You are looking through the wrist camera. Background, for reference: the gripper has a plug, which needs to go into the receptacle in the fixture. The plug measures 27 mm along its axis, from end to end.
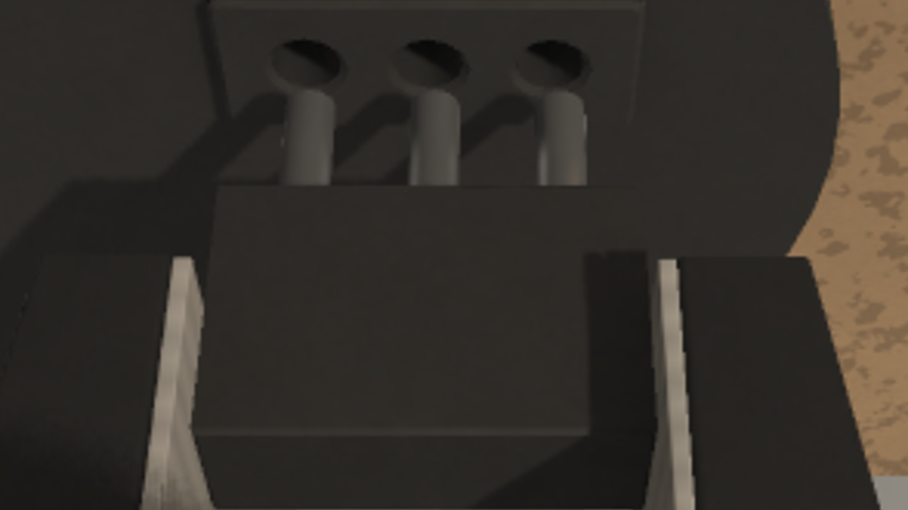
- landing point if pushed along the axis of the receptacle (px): (436,69)
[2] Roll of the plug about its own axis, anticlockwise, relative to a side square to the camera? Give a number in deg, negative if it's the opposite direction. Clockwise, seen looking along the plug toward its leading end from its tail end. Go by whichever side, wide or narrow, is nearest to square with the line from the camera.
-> 2
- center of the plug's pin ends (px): (435,107)
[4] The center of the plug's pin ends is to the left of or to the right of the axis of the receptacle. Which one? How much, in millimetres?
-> right, 1 mm
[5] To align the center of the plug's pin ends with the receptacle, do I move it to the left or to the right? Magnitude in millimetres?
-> left, 1 mm
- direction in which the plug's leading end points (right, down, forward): [0.00, -0.84, 0.54]
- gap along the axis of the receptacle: 3 mm
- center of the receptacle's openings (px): (428,69)
